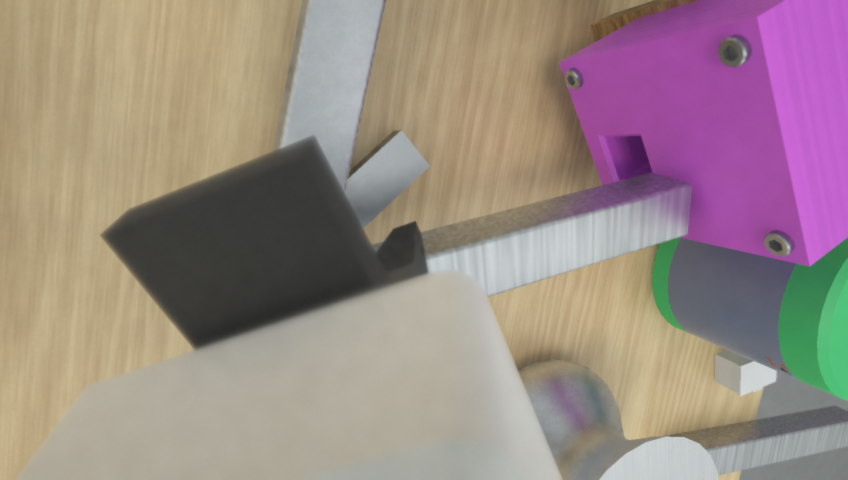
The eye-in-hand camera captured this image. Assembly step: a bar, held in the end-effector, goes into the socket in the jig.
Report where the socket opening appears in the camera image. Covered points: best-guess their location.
(626, 161)

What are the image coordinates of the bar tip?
(667, 203)

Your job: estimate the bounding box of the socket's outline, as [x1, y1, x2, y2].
[601, 138, 653, 186]

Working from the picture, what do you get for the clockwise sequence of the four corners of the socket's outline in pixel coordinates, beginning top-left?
(601, 138), (638, 138), (653, 186), (616, 182)

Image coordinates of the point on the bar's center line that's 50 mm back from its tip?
(510, 248)

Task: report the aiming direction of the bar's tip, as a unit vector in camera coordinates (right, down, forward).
[0.93, -0.24, 0.29]

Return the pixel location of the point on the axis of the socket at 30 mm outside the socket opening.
(548, 211)

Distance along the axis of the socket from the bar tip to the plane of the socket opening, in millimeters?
2.9 mm

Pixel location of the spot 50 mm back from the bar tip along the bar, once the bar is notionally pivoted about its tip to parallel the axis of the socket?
(525, 299)

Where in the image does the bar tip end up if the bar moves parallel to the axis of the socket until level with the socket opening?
(675, 198)

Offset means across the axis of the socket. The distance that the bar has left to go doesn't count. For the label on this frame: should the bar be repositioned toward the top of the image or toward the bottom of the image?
Top

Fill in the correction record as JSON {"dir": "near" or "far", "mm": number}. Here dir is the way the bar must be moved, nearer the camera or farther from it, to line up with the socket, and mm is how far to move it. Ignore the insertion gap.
{"dir": "far", "mm": 7.6}

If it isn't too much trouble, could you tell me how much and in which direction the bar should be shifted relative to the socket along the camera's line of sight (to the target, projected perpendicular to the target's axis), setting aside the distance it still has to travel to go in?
7.6 mm away from the camera

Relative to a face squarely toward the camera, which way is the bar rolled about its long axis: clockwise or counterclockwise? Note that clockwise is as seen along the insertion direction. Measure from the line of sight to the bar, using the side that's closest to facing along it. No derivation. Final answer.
clockwise

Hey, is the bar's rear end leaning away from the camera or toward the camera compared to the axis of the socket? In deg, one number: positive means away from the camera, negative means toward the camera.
-7

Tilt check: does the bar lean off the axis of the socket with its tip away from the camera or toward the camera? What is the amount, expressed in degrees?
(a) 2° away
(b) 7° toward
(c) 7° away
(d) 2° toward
c

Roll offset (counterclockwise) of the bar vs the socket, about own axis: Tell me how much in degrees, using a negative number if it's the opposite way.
-8
